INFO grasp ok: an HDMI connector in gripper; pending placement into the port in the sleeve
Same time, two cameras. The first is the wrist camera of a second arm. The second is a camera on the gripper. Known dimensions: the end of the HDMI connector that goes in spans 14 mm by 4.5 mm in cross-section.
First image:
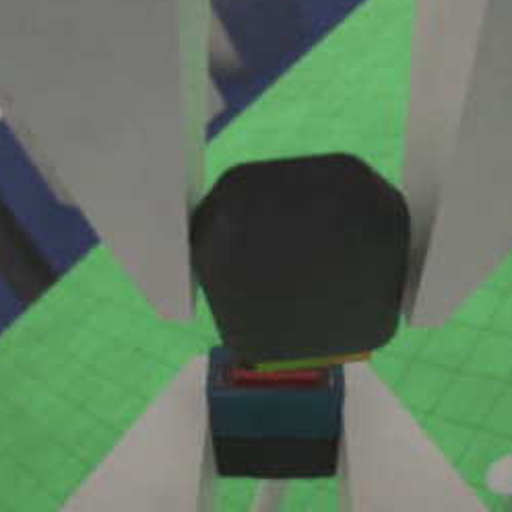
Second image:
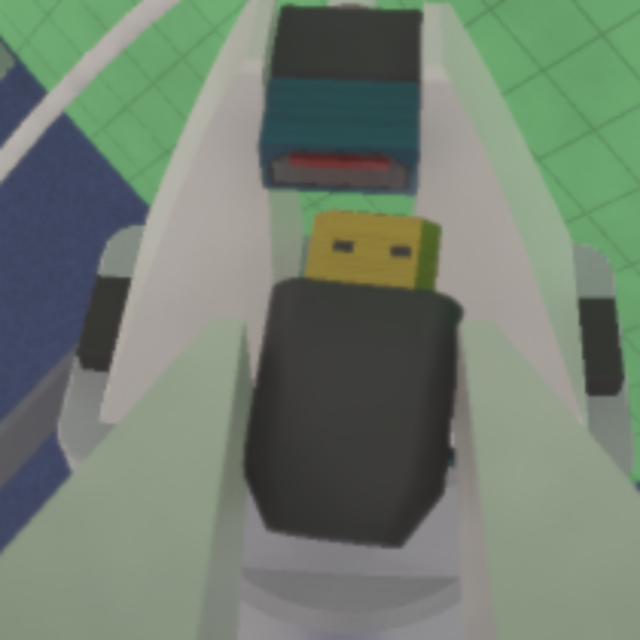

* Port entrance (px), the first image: (275, 371)
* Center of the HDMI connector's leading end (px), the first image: (313, 351)
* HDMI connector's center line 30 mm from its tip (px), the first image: (297, 220)
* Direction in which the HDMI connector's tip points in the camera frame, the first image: [0.09, 0.66, 0.75]
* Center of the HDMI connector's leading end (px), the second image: (378, 220)
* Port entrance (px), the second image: (339, 170)
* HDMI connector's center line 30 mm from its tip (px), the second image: (340, 490)
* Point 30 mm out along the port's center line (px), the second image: (318, 409)
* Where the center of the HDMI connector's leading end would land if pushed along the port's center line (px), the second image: (380, 178)
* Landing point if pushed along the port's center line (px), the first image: (311, 378)
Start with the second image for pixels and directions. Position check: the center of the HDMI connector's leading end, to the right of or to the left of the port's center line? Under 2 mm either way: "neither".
Right
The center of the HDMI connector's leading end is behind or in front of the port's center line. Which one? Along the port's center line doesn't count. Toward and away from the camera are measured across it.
Behind
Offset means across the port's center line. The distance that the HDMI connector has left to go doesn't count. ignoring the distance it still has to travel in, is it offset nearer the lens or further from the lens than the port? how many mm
further from the lens, 1 mm
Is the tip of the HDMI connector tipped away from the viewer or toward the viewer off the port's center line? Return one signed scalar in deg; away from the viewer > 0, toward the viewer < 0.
-15.2
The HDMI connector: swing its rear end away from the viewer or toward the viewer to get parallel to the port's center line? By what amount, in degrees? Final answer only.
Toward, 15.2°
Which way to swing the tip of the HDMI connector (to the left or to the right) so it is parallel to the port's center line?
Left
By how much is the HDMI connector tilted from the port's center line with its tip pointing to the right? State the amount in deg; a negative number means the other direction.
3.8
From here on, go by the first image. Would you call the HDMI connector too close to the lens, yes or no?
Yes
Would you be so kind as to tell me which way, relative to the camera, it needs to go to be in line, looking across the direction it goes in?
Away from the camera
